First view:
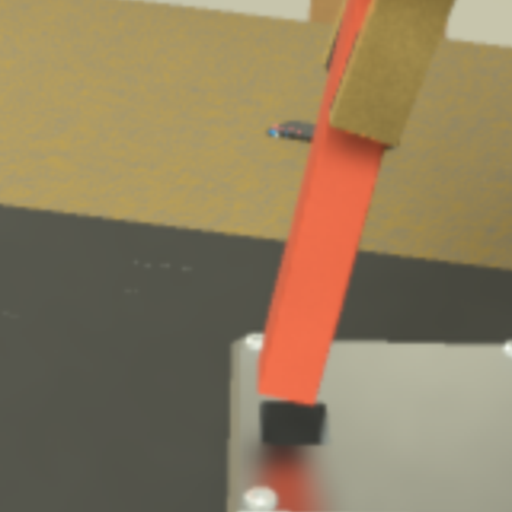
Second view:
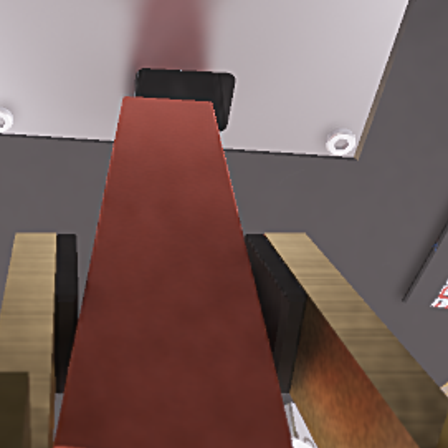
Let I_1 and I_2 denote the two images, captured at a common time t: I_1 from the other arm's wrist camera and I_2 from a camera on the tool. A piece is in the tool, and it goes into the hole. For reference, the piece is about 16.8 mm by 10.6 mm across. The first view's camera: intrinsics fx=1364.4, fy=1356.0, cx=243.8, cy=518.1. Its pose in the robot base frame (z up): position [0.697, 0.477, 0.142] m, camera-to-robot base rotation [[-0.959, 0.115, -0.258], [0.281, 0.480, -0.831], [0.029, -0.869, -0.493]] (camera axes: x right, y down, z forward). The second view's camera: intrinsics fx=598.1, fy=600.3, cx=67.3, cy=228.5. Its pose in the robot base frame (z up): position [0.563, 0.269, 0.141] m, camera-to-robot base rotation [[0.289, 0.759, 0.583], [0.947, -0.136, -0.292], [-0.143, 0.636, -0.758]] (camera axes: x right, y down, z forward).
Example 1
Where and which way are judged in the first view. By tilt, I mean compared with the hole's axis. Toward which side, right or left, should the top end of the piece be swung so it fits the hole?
left

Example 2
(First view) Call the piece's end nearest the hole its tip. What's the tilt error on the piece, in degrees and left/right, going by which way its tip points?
10.9° left

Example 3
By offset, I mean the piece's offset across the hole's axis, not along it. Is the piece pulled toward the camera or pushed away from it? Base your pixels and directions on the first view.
pushed

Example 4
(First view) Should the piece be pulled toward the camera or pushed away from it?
pulled
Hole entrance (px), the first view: (294, 422)
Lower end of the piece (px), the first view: (285, 380)
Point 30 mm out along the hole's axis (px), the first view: (302, 269)
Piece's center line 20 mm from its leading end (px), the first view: (311, 281)
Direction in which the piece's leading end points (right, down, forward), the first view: [-0.22, 0.85, 0.49]
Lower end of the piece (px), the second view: (164, 126)
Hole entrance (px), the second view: (182, 101)
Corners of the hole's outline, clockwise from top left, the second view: (135, 67), (237, 73), (226, 132), (131, 126)
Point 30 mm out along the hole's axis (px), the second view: (182, 190)
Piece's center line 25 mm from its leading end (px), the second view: (164, 179)
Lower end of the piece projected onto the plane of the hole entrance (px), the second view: (165, 108)
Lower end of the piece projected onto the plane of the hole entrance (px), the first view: (284, 415)

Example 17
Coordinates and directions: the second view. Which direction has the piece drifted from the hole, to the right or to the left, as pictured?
It has drifted to the left.

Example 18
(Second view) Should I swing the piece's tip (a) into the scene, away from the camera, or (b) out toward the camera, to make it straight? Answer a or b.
b

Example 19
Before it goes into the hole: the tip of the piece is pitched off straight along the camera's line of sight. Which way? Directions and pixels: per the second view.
Away from the lens
